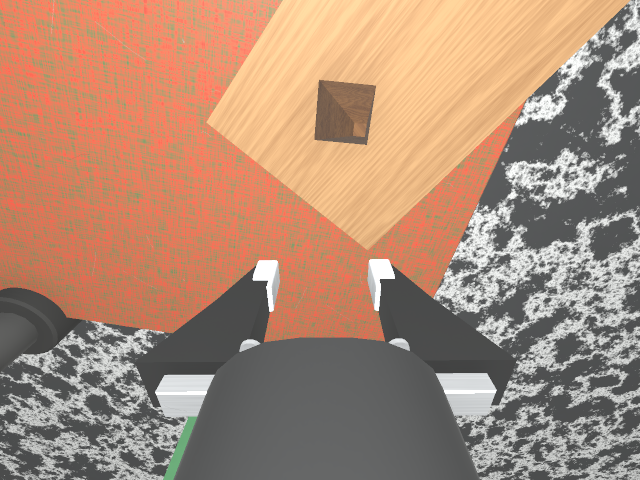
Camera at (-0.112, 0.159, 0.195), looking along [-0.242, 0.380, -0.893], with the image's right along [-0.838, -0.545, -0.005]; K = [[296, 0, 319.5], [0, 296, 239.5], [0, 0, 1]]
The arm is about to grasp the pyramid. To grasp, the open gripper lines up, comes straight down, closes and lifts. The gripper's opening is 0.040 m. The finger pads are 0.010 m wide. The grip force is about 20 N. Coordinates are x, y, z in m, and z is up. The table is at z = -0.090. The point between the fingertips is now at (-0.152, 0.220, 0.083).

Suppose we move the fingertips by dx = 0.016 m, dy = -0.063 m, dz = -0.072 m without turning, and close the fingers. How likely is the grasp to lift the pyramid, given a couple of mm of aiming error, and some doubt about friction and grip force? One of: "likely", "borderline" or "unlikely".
likely
